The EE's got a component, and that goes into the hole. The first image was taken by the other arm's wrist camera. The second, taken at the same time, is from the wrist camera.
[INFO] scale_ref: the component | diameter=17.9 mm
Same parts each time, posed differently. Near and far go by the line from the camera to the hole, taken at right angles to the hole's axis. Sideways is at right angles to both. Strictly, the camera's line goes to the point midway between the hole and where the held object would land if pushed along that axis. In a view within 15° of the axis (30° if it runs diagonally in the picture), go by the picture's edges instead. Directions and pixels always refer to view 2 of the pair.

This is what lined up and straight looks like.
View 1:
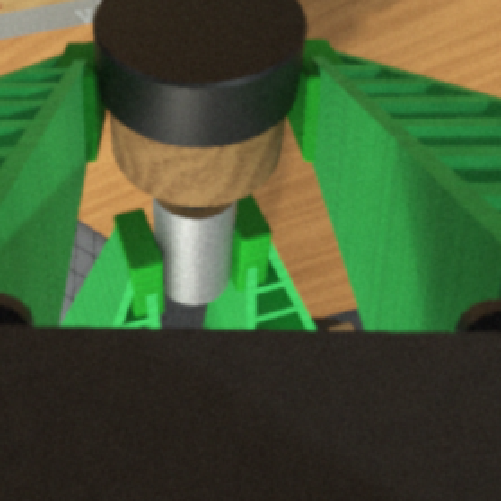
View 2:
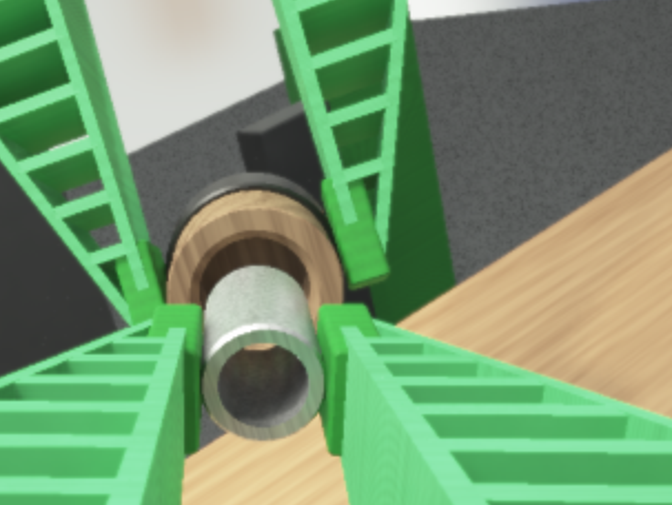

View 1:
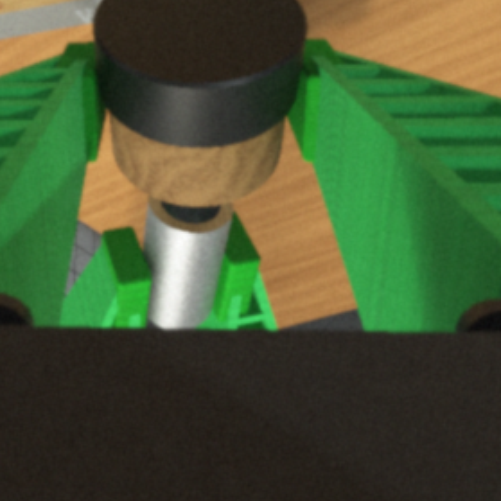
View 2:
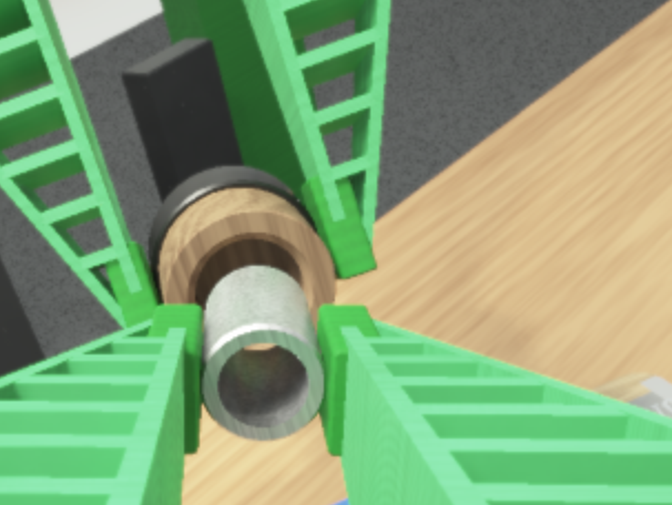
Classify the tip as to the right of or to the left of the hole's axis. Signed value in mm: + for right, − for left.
-0.6

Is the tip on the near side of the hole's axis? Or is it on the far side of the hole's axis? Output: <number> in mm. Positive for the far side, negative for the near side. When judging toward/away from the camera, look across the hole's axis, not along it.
-2.4

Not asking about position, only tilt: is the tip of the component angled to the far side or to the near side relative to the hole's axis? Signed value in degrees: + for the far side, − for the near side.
7.0
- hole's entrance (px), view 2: (250, 294)
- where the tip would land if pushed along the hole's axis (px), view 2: (243, 285)

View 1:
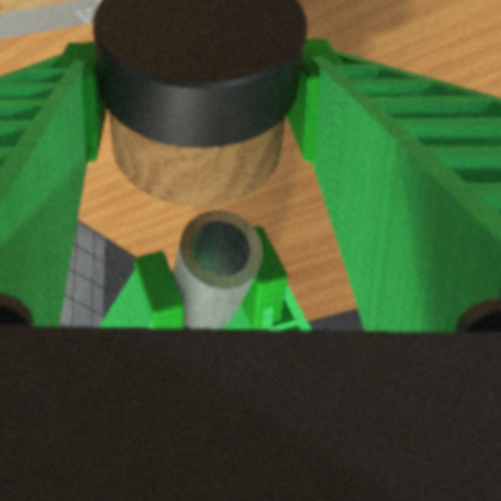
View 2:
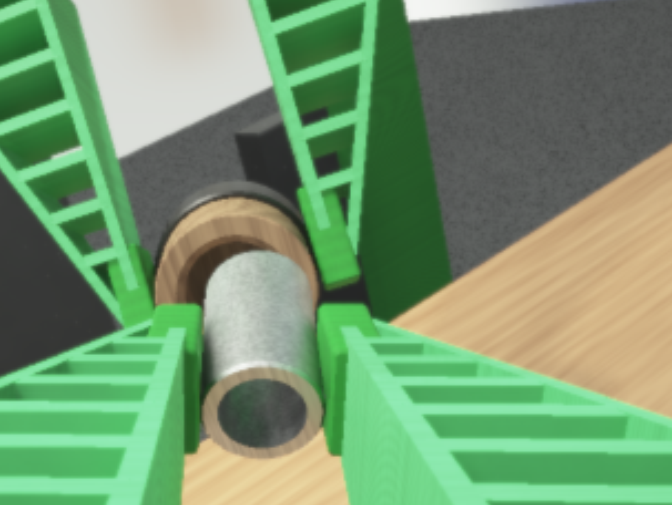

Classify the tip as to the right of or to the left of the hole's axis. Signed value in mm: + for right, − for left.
4.1

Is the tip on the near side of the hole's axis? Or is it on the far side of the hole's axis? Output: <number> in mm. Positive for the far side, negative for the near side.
-7.1

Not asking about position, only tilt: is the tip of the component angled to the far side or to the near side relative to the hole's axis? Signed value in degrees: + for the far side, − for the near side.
-14.6
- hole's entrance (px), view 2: (235, 294)
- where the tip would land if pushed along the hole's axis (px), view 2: (254, 258)

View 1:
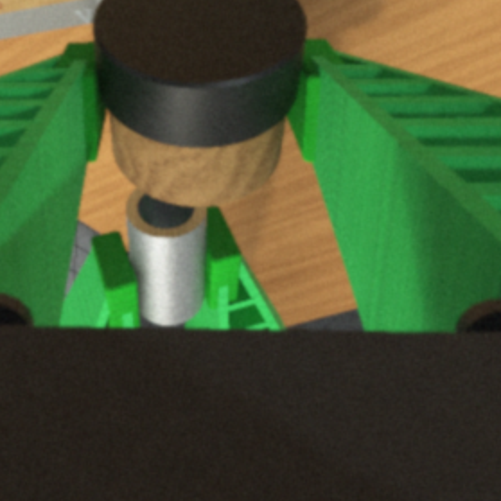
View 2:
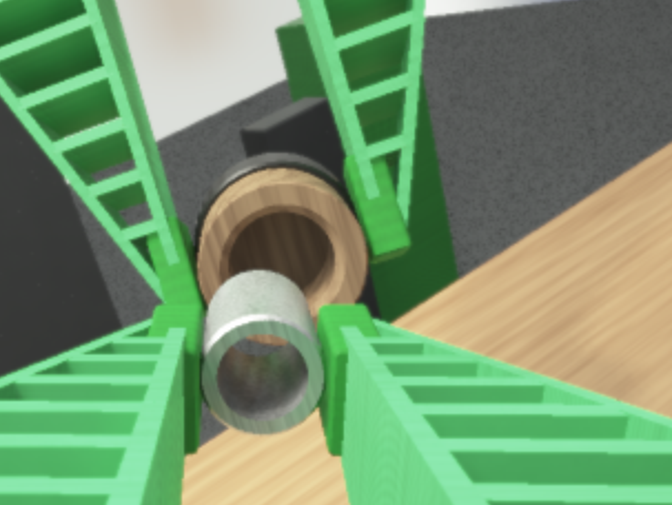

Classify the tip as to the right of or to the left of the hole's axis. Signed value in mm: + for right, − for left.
-5.8

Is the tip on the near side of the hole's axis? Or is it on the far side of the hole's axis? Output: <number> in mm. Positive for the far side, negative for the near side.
2.9

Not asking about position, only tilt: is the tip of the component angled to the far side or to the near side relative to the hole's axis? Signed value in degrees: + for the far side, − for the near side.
3.9
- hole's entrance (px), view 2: (282, 266)
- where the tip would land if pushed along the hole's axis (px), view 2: (255, 285)

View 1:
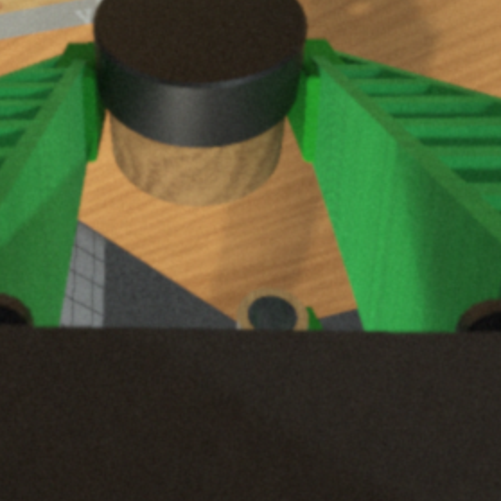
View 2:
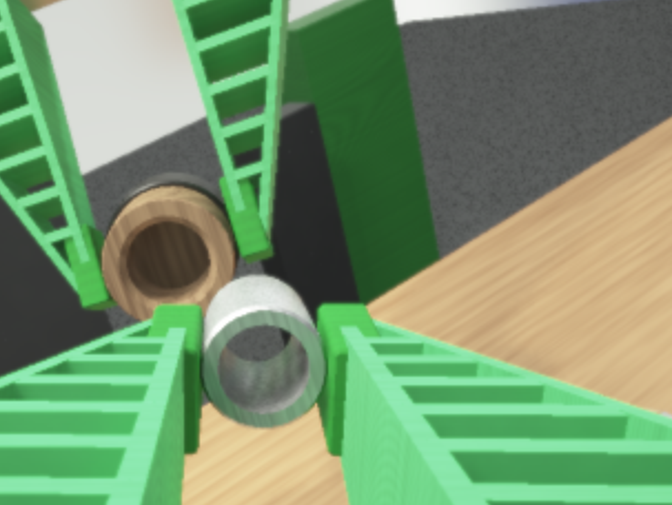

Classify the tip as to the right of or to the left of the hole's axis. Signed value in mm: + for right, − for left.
19.7

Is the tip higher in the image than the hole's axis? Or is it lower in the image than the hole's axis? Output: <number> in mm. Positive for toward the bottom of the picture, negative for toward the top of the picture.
-6.1

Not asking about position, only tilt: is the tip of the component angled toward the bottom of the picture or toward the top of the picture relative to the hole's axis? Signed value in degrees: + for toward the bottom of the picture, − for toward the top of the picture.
7.7
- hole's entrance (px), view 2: (167, 264)
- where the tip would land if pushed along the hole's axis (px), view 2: (249, 242)
